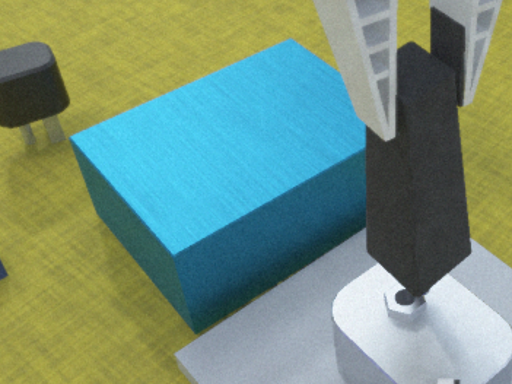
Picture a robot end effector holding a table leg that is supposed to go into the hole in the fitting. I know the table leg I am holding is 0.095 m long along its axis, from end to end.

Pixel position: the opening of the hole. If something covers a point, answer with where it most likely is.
[405, 297]
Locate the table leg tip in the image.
[421, 288]
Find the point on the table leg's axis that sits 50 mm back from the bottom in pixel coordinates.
[415, 192]
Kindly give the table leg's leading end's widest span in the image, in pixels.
18 px
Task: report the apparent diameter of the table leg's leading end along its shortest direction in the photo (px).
16 px
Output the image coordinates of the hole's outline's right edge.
[415, 297]
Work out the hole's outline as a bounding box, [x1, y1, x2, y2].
[394, 289, 415, 306]
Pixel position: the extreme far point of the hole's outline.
[405, 289]
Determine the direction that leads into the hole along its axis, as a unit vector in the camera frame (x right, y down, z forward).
[0.00, 0.77, 0.63]
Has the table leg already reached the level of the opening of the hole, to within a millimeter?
Yes
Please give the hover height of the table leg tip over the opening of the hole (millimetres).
0.5 mm
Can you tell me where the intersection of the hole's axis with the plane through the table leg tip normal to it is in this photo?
[405, 296]
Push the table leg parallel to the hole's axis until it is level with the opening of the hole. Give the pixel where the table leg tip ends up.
[421, 289]
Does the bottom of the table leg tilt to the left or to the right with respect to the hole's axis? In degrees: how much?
Right, 1.7 degrees
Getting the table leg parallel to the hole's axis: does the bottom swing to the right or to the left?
Left
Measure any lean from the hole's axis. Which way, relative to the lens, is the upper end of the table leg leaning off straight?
Toward the lens
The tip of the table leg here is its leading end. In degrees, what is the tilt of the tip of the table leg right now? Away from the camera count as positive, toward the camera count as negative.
+9.3°
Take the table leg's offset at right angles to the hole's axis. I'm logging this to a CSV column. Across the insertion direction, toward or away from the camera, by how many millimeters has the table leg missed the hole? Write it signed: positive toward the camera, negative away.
-3.1
